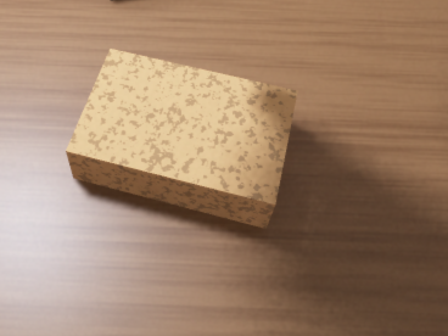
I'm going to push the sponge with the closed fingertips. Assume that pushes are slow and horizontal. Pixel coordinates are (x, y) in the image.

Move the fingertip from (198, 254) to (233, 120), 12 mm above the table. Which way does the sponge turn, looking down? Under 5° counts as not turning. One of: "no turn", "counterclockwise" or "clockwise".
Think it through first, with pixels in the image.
In the image, it goes mostly up.
The center of mass is at (184, 134).
The push's line passes right of the center of mass.
Pushing up, right of the center of mass, turns it counterclockwise.
Answer: counterclockwise
